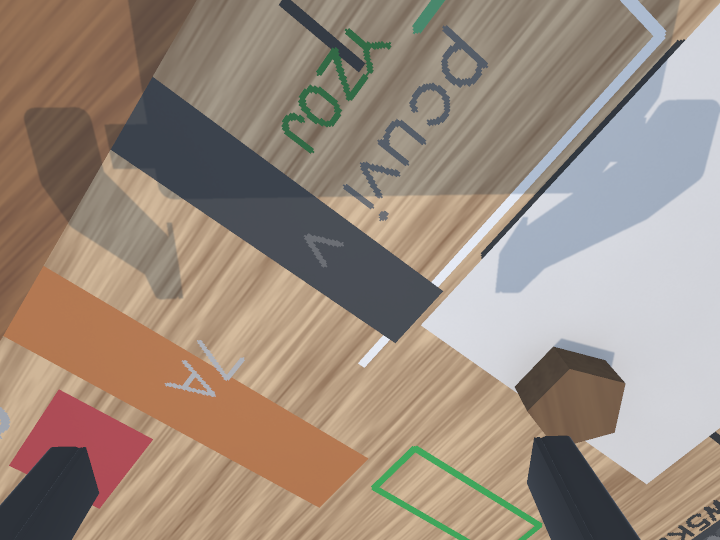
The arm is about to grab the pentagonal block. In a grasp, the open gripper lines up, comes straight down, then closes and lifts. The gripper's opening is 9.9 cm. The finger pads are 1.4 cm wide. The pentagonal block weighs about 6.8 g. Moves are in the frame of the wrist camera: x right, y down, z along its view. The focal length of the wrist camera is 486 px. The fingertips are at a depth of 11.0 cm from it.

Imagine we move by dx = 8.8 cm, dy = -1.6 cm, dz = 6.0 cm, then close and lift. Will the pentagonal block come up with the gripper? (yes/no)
no
